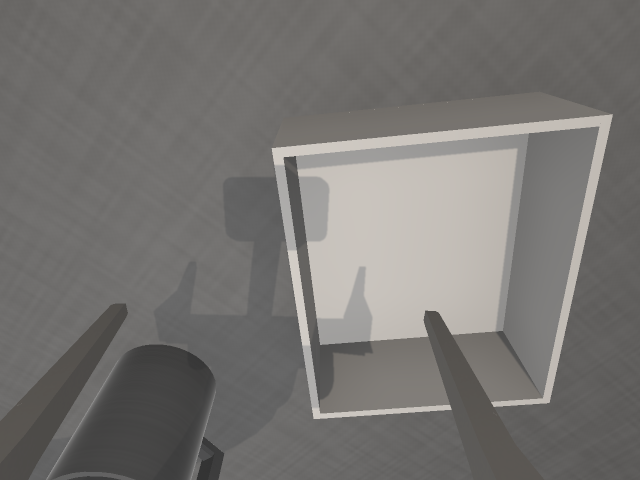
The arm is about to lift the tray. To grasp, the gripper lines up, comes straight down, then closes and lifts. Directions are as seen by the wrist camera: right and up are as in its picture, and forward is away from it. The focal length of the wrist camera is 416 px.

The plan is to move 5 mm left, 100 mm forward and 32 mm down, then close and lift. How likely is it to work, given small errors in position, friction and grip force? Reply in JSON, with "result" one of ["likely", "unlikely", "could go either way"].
{"result": "likely"}

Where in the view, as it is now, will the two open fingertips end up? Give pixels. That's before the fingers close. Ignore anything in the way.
(201, 336) and (369, 340)

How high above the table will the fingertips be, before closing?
38 mm

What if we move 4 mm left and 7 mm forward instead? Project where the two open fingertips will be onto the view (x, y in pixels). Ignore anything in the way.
(125, 304) and (407, 311)

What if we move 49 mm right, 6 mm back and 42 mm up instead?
(280, 171) and (592, 179)

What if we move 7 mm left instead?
(105, 308) and (402, 315)
